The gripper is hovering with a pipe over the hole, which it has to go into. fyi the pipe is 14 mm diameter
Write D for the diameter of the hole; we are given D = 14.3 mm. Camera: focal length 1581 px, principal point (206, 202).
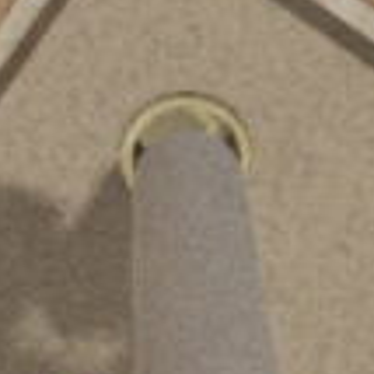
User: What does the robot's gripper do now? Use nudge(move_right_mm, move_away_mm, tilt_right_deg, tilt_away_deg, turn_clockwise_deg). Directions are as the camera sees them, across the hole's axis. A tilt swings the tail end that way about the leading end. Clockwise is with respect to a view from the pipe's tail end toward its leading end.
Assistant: nudge(0.0, 0.0, 0, 0, 0)
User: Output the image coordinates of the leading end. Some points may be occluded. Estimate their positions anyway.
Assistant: (188, 182)
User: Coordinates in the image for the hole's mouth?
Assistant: (186, 158)
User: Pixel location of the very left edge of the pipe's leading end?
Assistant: (133, 187)
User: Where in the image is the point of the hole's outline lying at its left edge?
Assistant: (132, 162)
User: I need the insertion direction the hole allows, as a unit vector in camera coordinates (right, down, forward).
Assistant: [-0.04, -0.40, 0.92]
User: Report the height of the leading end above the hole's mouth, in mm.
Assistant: 8.5 mm
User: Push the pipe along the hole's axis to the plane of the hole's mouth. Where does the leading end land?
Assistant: (186, 157)
